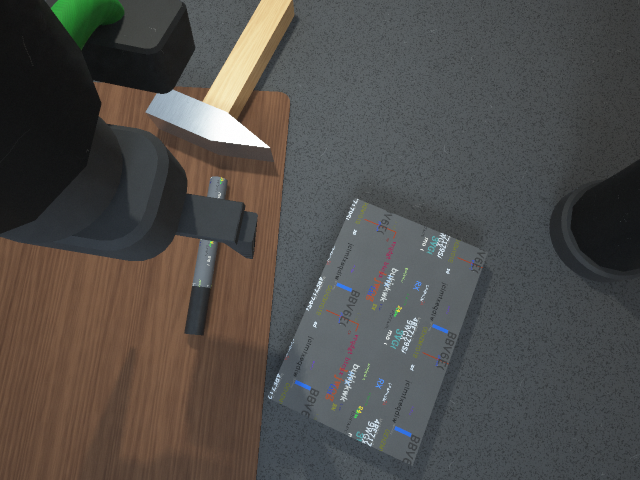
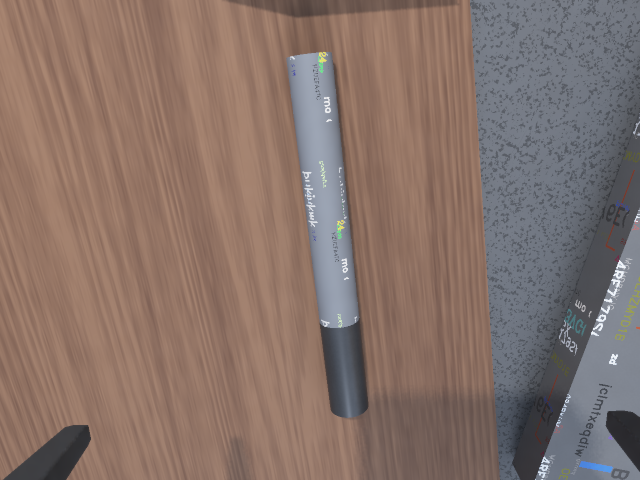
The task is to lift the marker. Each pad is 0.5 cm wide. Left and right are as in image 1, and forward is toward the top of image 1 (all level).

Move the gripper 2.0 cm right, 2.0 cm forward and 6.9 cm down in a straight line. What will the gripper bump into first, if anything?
Nothing
